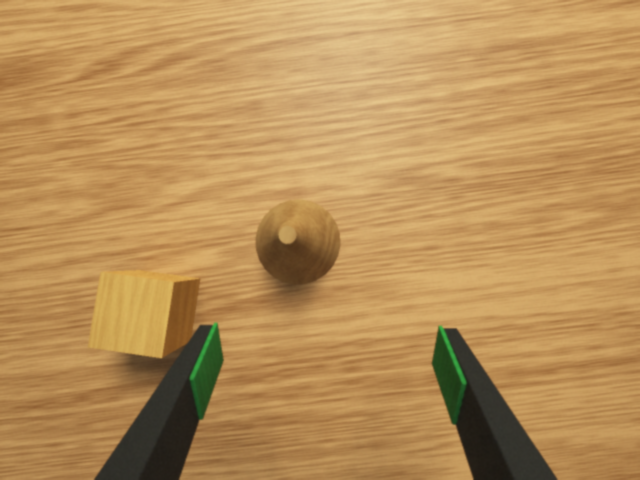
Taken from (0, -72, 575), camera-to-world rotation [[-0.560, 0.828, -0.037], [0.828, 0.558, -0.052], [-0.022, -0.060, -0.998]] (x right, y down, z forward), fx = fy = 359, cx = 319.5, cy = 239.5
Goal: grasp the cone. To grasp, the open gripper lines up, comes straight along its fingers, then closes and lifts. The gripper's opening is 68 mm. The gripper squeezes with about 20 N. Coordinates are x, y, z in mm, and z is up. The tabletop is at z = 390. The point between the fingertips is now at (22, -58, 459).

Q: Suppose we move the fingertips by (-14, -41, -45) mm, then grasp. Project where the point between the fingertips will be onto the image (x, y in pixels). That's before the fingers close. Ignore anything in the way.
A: (269, 242)

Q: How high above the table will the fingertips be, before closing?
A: 24 mm

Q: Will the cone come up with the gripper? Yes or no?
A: Yes

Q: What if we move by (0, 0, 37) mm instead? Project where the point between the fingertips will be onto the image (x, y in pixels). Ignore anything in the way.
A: (326, 381)

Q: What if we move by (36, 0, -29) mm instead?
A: (276, 403)

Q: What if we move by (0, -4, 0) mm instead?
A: (316, 335)

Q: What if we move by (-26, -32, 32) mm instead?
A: (277, 205)
